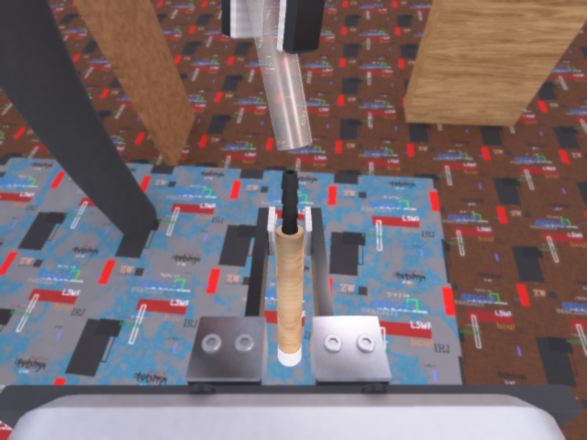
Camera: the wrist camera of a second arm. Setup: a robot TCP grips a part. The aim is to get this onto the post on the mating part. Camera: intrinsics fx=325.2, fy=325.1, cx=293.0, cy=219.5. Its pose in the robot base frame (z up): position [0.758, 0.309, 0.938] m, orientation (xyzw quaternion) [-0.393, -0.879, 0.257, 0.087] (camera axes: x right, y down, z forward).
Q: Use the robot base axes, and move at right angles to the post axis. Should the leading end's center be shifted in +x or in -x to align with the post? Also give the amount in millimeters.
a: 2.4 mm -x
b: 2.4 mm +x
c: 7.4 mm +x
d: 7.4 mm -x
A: b
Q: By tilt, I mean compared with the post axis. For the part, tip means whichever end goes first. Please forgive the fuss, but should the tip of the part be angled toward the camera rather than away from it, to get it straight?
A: No
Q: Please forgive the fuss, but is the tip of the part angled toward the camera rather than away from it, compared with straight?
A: Yes
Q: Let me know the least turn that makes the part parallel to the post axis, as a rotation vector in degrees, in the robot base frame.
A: [-14, 0, -6]
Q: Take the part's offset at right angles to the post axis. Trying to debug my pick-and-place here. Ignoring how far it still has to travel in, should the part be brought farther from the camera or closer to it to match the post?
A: Closer
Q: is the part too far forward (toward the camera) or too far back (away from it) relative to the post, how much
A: too far back, 1.9 mm
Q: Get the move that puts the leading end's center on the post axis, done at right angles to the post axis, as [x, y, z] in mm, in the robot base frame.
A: [2.4, -0.1, 1.0]
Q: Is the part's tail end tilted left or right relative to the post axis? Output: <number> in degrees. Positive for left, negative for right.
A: 11
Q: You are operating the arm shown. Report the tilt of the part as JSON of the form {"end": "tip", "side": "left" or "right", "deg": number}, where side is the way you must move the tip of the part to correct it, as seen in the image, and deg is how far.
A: {"end": "tip", "side": "left", "deg": 11}
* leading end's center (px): [294, 146]
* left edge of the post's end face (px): [282, 172]
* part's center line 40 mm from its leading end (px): [270, 18]
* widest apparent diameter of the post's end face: 14 px
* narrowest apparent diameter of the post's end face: 6 px
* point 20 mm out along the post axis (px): [290, 116]
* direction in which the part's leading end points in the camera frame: [0.19, 0.91, 0.36]
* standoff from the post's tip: 9.3 mm
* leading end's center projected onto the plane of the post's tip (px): [294, 170]
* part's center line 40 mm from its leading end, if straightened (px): [296, 13]
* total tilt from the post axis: 15°
